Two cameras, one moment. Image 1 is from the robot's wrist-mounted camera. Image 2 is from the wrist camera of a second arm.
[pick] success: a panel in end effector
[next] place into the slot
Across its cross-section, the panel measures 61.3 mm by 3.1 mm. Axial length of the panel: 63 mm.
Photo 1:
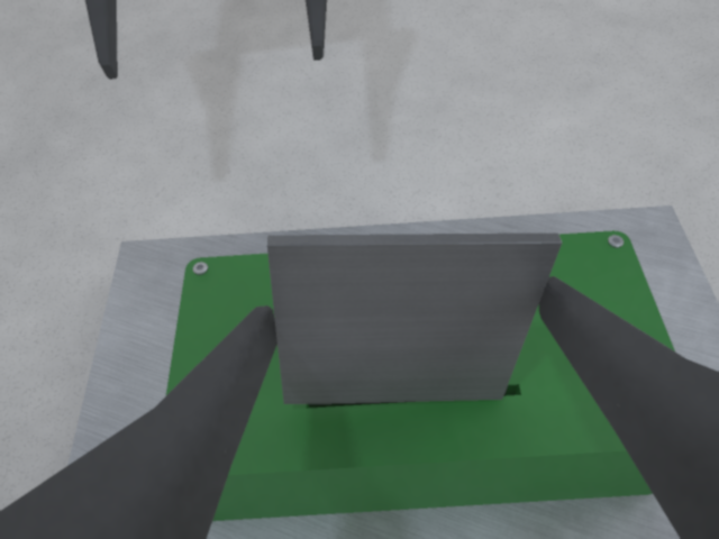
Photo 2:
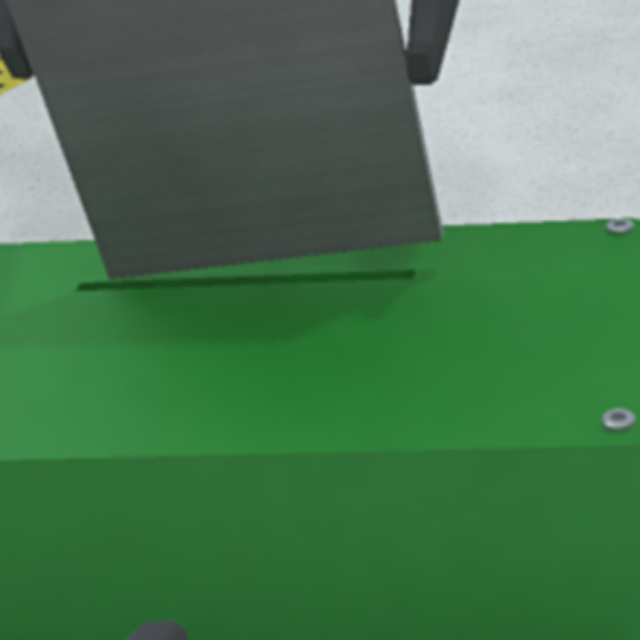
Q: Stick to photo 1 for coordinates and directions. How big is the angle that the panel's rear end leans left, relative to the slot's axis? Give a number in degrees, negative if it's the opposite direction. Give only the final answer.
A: -4
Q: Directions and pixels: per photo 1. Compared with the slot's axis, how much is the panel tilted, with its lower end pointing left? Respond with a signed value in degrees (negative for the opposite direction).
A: 4
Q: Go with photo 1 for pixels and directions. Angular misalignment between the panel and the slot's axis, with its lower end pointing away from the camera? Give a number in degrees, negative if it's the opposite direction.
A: -5
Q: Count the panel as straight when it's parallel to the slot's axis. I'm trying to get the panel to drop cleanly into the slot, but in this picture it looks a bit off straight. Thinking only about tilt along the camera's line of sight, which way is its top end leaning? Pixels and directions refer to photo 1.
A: Away from the camera
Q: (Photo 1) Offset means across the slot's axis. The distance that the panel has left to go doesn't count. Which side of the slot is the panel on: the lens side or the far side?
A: the lens side
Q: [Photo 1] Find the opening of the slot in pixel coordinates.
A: (413, 396)
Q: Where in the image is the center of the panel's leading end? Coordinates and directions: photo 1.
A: (393, 397)
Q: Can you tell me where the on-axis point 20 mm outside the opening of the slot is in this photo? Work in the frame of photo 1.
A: (414, 362)
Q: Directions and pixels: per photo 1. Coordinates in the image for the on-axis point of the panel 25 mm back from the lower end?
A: (400, 345)
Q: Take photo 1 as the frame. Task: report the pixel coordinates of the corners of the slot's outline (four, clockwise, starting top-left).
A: (306, 397), (519, 384), (521, 395), (306, 408)
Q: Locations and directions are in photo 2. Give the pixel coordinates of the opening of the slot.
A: (243, 280)
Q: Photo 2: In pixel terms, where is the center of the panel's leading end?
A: (274, 256)
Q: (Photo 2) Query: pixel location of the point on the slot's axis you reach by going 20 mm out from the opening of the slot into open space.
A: (224, 175)
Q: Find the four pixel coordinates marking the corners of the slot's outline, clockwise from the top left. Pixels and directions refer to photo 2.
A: (80, 282), (415, 269), (413, 278), (74, 291)
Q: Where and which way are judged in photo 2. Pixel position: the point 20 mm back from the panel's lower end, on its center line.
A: (245, 155)
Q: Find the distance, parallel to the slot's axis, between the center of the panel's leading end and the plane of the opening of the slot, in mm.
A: 3.6 mm
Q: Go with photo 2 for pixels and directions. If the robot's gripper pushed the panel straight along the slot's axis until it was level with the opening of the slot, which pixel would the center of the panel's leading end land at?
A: (277, 275)
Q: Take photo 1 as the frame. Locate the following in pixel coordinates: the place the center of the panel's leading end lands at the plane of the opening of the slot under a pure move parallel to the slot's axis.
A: (393, 403)
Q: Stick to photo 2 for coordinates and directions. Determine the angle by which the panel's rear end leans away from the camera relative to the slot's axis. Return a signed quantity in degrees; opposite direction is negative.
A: -3
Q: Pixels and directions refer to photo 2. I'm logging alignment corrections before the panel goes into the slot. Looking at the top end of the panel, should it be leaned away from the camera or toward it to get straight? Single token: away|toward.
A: away
